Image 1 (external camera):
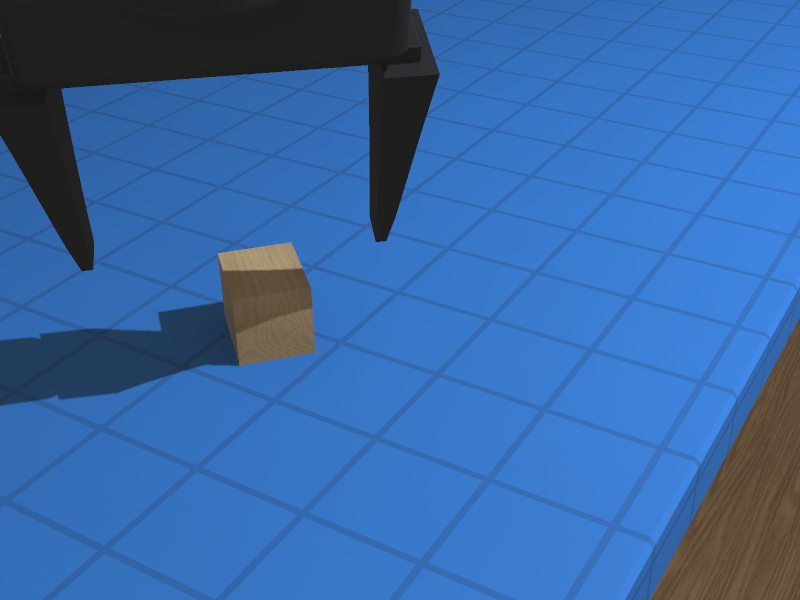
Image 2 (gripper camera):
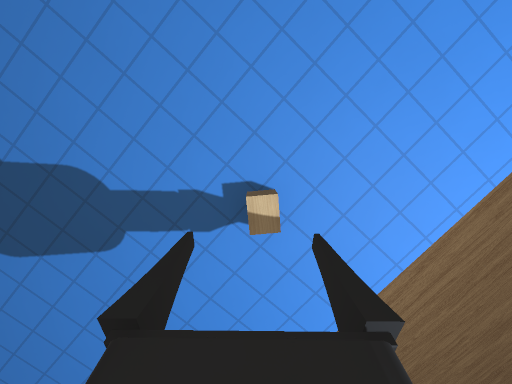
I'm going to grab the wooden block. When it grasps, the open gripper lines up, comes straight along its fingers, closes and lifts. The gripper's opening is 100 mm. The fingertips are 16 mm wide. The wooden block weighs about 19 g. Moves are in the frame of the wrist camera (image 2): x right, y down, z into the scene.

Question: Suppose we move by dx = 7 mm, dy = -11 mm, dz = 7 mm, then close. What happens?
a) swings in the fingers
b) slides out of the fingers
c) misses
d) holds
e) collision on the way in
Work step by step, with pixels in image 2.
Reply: Open fingertips: [204, 224] and [318, 225]
Their height above the table: 42 mm
Way in: clear.
Between the pads: nothing. They close 11 mm short of it.
Answer: c

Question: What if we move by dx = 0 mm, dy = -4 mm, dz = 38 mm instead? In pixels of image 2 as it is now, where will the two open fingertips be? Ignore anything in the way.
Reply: [205, 226] and [302, 227]

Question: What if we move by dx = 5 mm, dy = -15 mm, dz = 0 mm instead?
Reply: [199, 221] and [318, 223]

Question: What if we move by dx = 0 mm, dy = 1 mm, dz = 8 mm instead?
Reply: [196, 237] and [310, 239]

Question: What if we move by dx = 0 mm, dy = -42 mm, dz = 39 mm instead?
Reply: [205, 189] and [301, 191]

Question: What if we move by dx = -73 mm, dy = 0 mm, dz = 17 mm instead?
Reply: [121, 234] and [229, 235]
